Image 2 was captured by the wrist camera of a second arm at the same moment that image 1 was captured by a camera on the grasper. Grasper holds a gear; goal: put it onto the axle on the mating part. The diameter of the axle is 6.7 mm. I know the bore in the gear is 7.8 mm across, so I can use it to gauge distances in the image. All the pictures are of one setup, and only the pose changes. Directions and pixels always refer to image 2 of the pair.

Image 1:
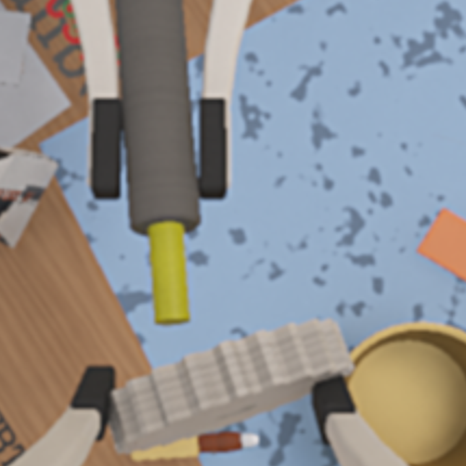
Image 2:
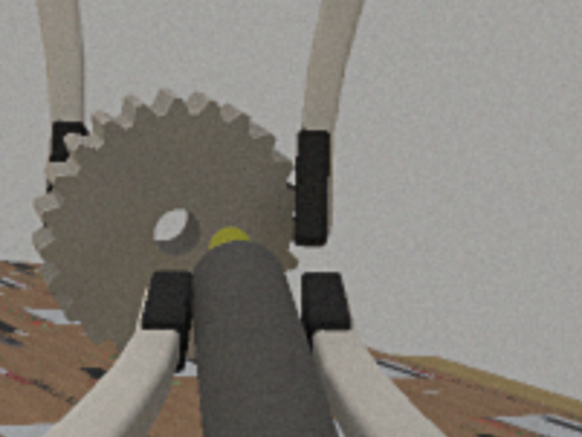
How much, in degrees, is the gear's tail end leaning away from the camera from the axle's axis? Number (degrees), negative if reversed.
-3
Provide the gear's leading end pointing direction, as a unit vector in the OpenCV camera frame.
[0.33, 0.20, -0.92]

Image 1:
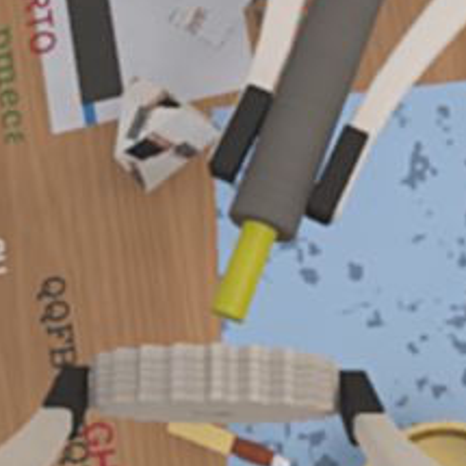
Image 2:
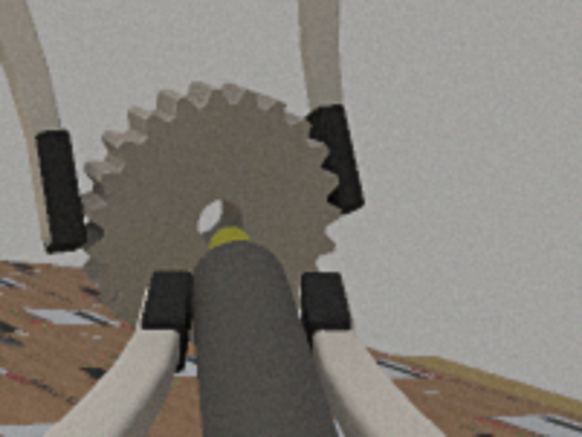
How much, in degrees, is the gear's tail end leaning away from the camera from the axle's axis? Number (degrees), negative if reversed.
-4
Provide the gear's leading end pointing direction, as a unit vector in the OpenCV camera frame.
[0.42, 0.18, -0.89]
